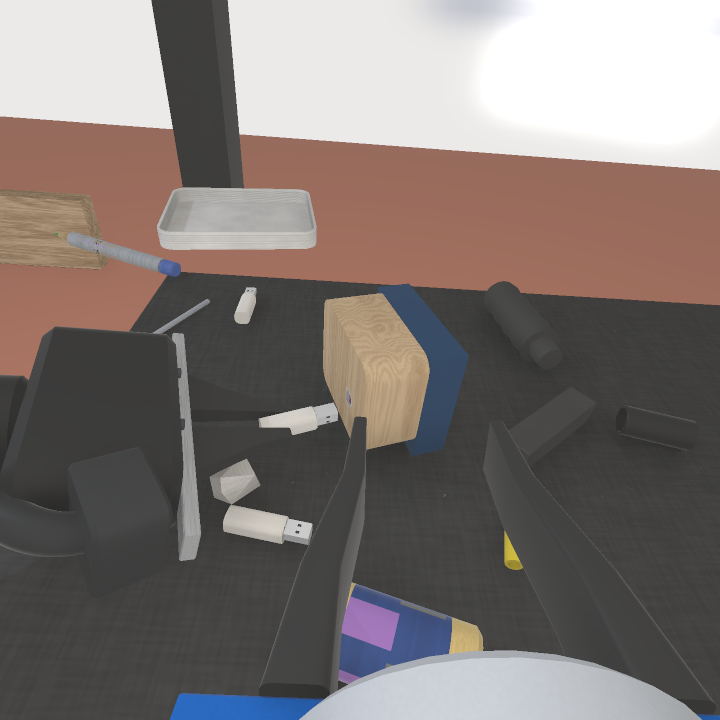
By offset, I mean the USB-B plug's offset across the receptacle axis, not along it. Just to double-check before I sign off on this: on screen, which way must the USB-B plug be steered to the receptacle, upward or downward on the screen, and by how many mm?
Upward, 6 mm

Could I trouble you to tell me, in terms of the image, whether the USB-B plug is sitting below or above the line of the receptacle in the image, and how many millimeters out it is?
Below, 6 mm

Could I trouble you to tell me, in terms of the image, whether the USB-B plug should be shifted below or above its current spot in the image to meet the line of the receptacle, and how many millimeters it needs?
Above, 6 mm

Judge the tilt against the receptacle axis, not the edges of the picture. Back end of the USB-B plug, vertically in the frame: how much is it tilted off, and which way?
3°, down
